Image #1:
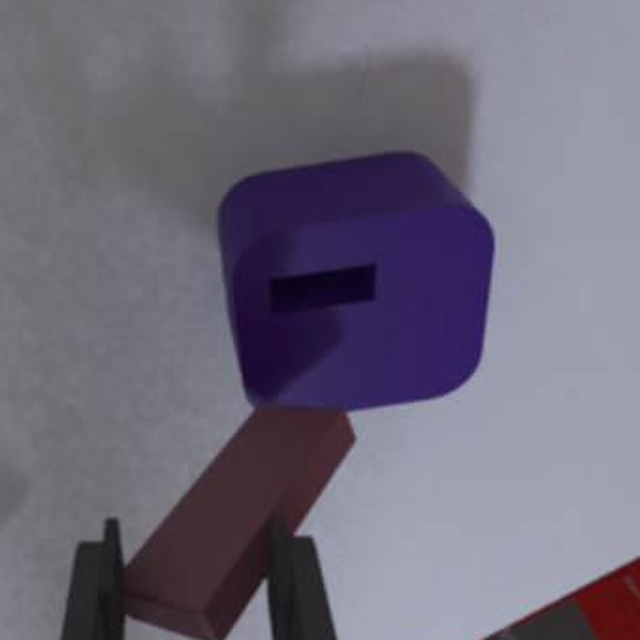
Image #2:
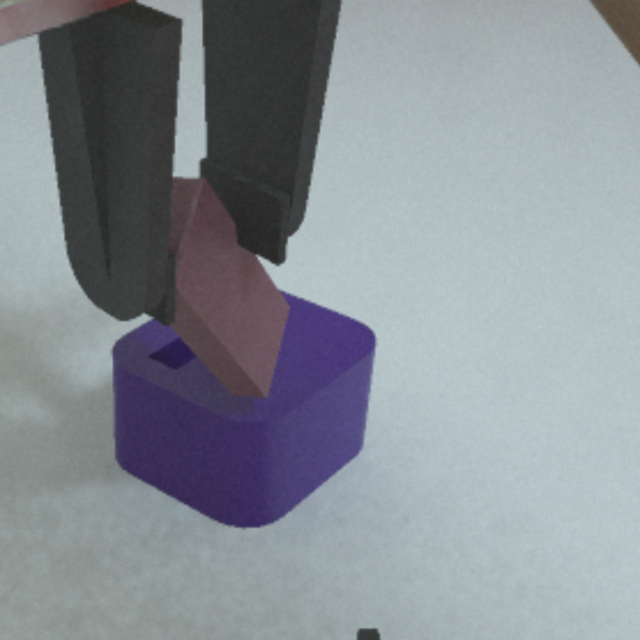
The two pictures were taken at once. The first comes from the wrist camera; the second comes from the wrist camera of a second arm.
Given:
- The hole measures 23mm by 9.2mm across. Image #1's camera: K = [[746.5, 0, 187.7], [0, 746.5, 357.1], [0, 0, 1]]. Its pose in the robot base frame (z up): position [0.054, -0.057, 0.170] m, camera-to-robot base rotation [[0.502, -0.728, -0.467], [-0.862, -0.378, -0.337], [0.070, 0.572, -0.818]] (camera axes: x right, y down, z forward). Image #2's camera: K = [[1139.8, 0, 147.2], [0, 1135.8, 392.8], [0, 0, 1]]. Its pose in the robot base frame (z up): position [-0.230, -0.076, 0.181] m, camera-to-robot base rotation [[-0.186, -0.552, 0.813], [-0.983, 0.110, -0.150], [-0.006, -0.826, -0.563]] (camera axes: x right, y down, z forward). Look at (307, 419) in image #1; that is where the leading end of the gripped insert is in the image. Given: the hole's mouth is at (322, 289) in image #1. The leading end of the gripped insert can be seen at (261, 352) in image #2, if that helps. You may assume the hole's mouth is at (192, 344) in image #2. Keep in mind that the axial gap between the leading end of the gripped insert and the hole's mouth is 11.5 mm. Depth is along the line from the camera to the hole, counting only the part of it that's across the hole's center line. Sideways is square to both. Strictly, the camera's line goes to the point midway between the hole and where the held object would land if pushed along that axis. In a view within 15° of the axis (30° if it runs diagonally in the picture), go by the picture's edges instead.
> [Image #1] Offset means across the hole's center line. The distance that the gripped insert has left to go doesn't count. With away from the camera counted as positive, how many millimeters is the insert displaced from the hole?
23.3 mm
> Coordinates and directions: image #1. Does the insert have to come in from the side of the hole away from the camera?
Yes
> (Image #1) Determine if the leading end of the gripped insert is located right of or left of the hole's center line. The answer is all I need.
Left
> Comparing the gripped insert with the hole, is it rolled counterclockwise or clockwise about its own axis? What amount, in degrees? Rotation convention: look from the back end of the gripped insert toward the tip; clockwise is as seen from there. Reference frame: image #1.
Counterclockwise, 18 deg
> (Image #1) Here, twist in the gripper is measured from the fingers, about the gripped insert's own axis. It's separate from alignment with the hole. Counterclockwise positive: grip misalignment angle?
+27°
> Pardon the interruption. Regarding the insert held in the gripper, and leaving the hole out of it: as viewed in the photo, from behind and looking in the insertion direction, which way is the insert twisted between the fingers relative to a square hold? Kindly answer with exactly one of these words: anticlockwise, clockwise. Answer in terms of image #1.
anticlockwise
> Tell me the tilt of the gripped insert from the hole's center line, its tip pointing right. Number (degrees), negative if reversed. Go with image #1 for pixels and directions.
38
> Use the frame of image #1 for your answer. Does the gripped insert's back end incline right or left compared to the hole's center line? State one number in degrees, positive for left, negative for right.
38
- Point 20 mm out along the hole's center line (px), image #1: (345, 341)
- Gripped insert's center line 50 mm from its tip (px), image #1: (182, 588)
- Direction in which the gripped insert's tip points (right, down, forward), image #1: [0.55, -0.57, 0.61]
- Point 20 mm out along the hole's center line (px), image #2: (193, 273)
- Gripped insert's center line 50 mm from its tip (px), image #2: (180, 245)
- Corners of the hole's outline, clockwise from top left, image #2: (147, 356), (206, 320), (235, 332), (176, 370)
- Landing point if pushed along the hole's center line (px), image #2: (259, 393)
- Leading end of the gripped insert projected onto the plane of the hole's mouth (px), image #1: (297, 387)
